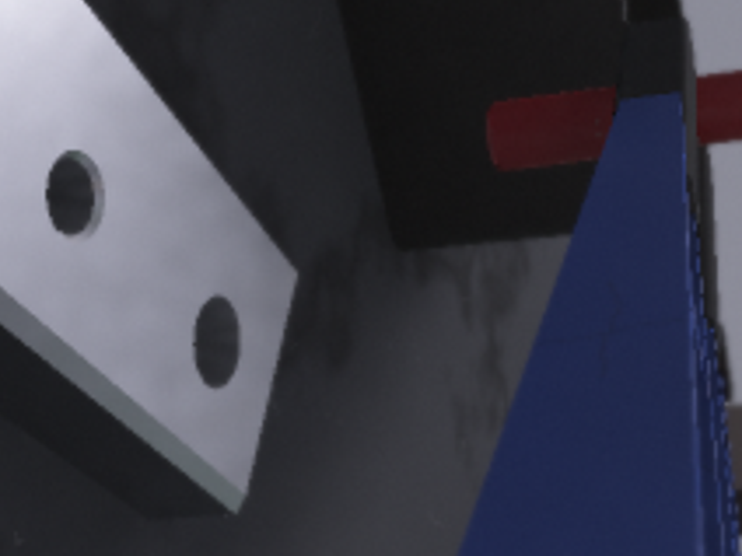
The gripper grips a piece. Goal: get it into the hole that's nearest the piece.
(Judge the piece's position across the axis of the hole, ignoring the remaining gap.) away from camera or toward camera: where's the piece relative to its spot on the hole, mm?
away from camera, 7.8 mm

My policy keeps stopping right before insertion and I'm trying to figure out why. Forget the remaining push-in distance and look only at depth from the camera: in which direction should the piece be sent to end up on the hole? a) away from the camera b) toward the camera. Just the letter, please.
b

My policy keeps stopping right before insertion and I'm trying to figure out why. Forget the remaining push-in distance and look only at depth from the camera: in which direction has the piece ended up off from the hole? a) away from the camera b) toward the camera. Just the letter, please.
a

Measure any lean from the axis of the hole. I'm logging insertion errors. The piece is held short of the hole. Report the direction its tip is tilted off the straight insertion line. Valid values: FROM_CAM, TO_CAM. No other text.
TO_CAM

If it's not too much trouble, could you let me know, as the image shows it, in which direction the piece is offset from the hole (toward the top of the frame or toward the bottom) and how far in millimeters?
Toward the top of the frame, 1.6 mm

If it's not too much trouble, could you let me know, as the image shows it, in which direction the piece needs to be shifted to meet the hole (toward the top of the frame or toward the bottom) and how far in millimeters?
Toward the bottom of the frame, 1.6 mm

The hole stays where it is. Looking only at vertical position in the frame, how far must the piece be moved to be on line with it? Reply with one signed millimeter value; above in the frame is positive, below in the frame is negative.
-1.6 mm
